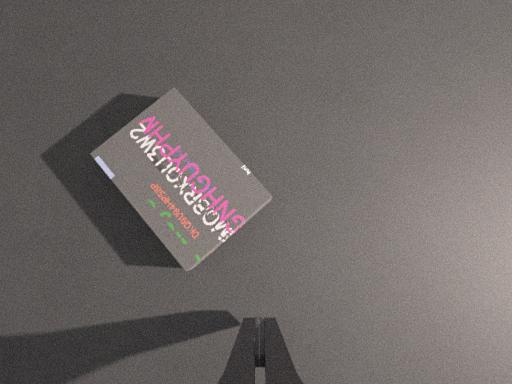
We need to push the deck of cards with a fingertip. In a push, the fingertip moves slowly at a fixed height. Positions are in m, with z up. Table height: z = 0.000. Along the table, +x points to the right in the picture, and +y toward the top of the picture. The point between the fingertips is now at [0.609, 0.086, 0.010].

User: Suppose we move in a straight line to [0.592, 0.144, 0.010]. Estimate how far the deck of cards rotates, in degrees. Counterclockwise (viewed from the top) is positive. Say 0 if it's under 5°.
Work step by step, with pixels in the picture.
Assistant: The push goes from [259, 322] to [229, 213].
In the picture, it goes mostly up.
The center of mass is at [183, 177].
The push's line passes right of the center of mass.
Pushing up, right of the center of mass, turns it counterclockwise.
Answer: 7

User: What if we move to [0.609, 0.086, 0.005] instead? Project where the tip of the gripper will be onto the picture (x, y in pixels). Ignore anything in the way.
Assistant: [259, 319]

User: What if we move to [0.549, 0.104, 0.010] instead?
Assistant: [148, 288]
